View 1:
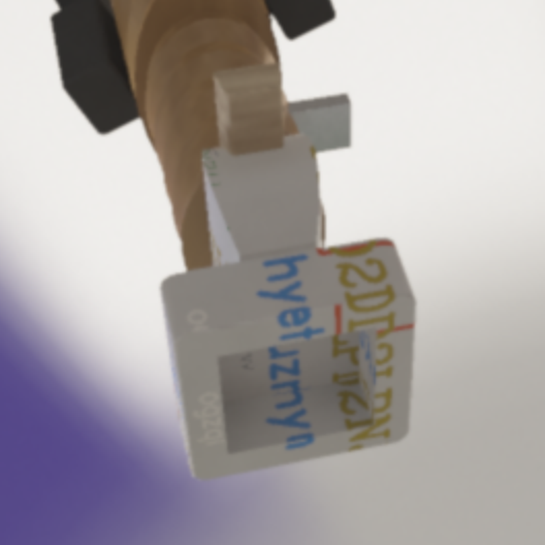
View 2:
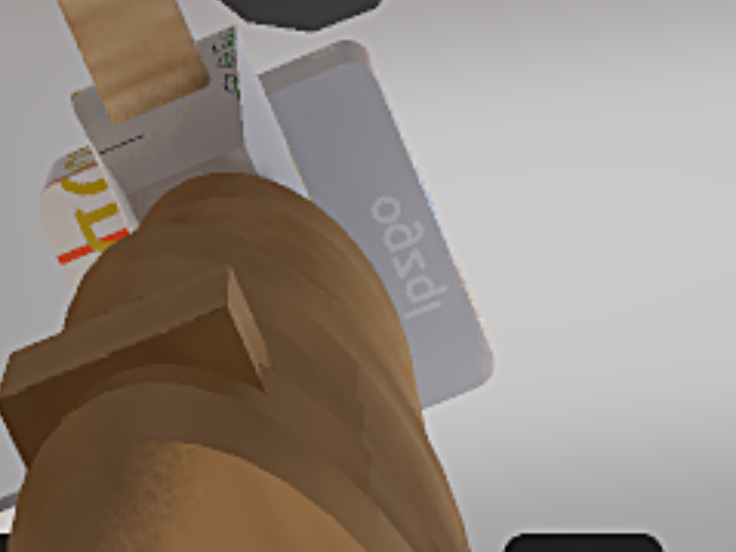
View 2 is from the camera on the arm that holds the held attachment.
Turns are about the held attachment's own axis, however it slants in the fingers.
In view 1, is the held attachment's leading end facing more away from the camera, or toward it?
Toward
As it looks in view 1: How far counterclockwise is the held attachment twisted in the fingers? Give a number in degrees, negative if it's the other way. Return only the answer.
-22.9
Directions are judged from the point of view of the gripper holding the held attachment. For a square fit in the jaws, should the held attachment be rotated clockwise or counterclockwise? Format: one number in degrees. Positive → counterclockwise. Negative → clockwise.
-22.9
